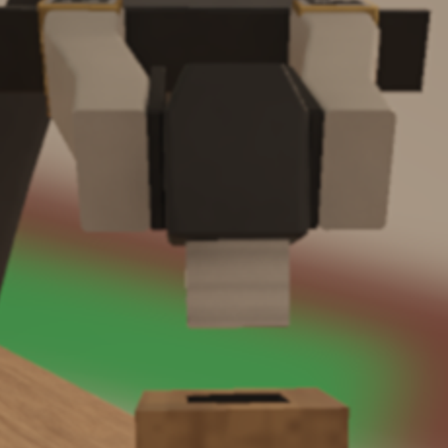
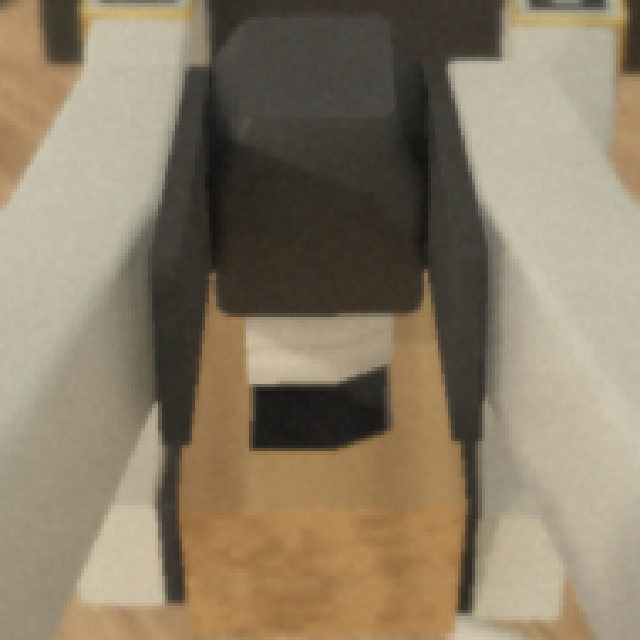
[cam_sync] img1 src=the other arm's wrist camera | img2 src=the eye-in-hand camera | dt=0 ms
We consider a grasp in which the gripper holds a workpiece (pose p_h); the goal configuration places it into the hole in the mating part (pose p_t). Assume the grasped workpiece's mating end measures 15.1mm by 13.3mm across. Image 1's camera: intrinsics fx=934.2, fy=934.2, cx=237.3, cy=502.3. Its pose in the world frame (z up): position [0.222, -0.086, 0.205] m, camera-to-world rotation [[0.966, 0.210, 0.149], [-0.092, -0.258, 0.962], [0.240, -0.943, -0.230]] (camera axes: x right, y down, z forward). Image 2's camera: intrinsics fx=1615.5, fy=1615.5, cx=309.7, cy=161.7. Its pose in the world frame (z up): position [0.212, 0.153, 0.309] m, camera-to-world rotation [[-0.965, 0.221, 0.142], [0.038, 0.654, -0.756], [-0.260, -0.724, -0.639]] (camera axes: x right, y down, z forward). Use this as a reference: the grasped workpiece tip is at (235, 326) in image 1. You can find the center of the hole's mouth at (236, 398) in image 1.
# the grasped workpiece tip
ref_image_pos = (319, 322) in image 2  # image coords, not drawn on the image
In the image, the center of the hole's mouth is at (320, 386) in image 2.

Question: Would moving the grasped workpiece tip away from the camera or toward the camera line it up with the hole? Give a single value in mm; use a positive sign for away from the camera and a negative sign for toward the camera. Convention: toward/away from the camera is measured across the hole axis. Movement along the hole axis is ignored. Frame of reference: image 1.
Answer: 0.0

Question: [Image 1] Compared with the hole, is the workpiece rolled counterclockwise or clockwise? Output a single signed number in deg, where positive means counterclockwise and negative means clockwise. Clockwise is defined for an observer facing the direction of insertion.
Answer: 0.0

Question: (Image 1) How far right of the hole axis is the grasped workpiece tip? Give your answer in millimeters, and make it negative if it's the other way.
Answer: 0.0
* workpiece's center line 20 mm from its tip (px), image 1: (233, 175)
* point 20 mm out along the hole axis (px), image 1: (234, 251)
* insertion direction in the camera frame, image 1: [0.01, 0.98, 0.21]
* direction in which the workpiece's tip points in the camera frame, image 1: [0.01, 0.98, 0.21]
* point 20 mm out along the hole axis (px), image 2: (318, 251)
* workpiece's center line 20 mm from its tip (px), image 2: (317, 173)
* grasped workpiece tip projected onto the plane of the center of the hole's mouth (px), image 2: (320, 386)
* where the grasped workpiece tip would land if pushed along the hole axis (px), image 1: (236, 398)
